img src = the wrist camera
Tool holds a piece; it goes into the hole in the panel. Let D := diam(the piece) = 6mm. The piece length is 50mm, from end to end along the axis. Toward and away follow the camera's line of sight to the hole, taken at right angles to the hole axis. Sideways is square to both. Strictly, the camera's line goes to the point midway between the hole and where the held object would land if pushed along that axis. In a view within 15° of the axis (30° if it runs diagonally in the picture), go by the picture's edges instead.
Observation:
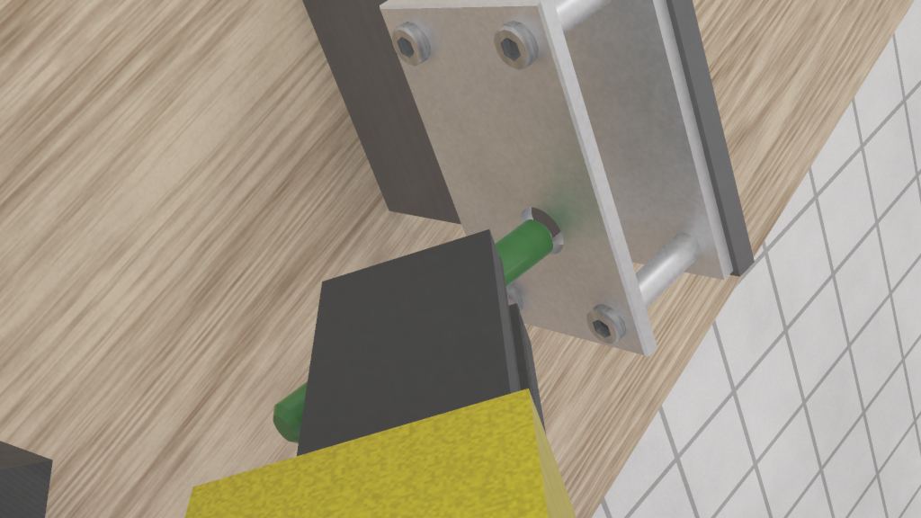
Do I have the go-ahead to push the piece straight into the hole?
Not yet. Swing the piece's tail end 3° down in the image, pivoting on its tip. Then push it straight in.
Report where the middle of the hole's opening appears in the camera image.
[541, 230]
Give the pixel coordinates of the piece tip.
[541, 234]
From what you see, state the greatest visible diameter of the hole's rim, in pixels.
55 px
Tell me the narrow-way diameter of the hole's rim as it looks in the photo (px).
32 px
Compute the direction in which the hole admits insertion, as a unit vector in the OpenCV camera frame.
[0.67, -0.54, 0.51]
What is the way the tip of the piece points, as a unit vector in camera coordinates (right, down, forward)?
[0.69, -0.49, 0.54]
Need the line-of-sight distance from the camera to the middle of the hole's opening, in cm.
16.5 cm
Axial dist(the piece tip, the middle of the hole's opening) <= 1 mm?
Yes
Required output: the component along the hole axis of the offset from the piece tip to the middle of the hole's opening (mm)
0.3 mm
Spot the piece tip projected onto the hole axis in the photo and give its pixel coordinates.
[540, 231]
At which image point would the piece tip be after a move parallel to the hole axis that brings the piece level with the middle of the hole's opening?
[542, 233]
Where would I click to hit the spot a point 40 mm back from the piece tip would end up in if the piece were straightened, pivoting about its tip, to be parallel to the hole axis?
[348, 398]
